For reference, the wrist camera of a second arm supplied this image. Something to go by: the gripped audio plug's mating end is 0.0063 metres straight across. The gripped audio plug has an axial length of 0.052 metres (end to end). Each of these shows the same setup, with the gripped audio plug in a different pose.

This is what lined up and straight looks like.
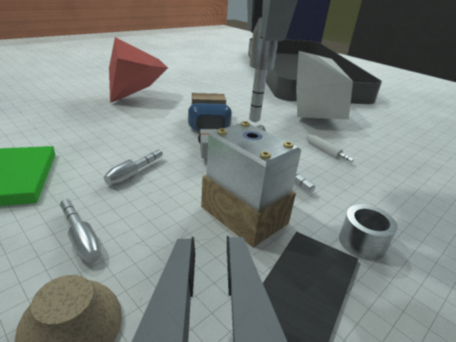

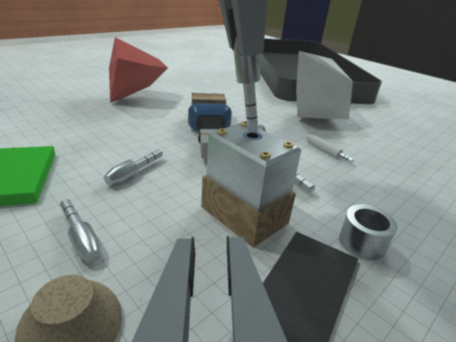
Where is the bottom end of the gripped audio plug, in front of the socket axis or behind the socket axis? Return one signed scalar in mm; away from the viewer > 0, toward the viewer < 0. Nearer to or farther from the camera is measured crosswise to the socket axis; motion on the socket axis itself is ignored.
2.2
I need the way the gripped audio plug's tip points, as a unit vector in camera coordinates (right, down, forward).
[0.12, 0.85, 0.52]

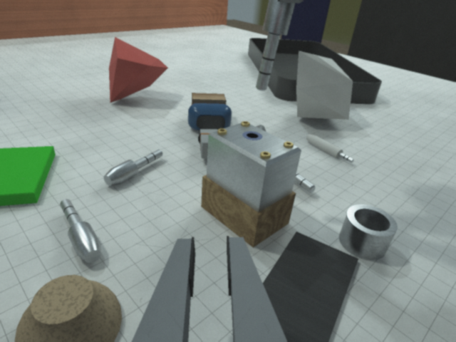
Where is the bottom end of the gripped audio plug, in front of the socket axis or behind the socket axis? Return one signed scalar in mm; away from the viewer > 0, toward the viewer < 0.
8.2
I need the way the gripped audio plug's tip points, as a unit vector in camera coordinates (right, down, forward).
[-0.18, 0.85, 0.50]

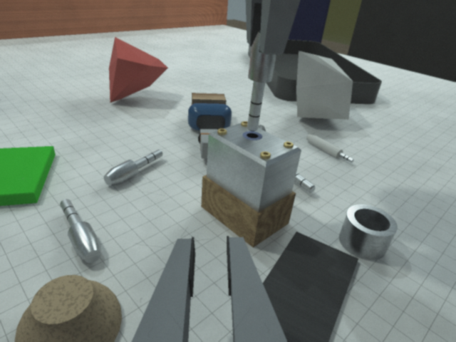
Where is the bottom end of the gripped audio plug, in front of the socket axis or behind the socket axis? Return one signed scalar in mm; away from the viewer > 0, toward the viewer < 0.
1.6
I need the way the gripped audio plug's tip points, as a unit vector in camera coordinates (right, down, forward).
[-0.09, 0.81, 0.57]

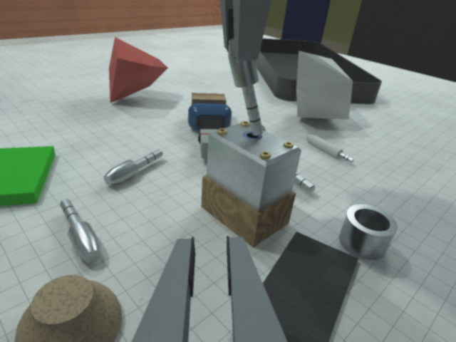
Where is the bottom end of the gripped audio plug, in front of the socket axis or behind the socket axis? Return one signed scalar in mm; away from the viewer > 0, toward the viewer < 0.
-1.7
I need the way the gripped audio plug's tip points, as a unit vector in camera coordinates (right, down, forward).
[0.25, 0.83, 0.49]

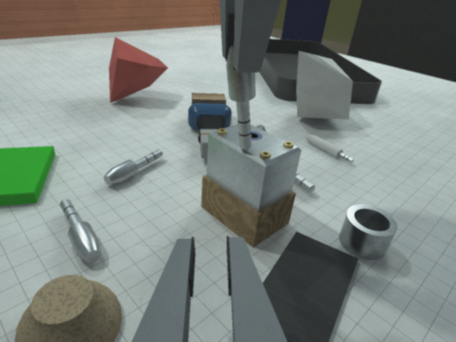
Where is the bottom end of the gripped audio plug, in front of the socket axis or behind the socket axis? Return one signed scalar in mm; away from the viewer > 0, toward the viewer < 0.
-17.2
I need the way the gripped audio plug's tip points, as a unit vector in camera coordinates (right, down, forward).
[0.09, 0.76, 0.64]

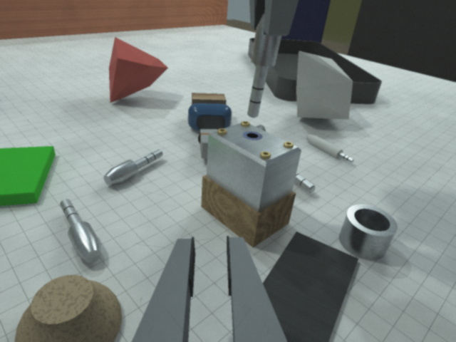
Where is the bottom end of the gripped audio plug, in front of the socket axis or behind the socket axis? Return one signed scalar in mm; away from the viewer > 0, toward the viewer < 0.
1.9
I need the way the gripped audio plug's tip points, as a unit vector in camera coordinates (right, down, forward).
[-0.13, 0.81, 0.57]

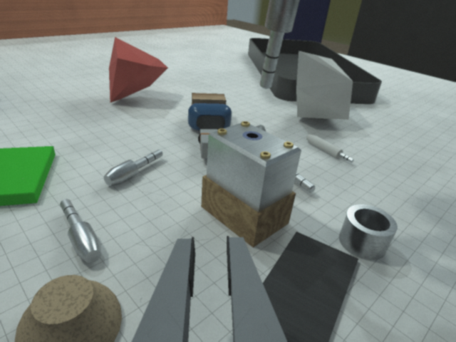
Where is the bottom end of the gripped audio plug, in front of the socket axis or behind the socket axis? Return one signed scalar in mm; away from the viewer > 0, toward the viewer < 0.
-1.3
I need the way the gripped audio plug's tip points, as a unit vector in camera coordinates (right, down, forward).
[-0.12, 0.73, 0.67]
